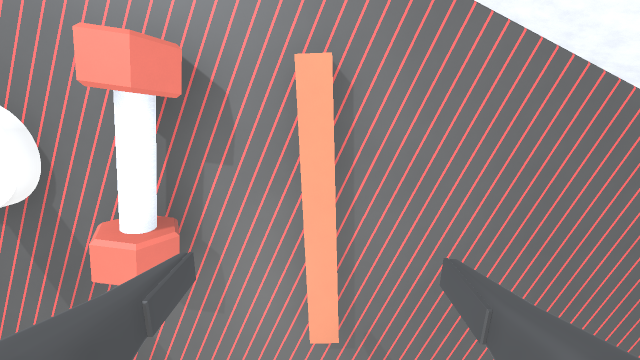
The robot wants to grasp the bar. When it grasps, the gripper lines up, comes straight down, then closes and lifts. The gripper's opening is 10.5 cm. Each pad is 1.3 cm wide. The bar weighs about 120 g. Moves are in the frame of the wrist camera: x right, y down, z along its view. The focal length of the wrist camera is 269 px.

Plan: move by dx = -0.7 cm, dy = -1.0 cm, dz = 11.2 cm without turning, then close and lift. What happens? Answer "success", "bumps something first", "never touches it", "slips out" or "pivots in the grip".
success

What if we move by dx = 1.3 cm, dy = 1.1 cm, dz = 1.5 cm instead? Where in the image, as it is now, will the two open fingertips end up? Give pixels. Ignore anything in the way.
[236, 278] and [452, 283]

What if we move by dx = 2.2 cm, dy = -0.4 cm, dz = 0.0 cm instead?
[247, 256] and [493, 262]

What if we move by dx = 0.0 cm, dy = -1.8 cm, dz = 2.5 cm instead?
[217, 216] and [419, 221]

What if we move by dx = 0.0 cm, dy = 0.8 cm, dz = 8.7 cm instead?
[249, 239] and [388, 243]
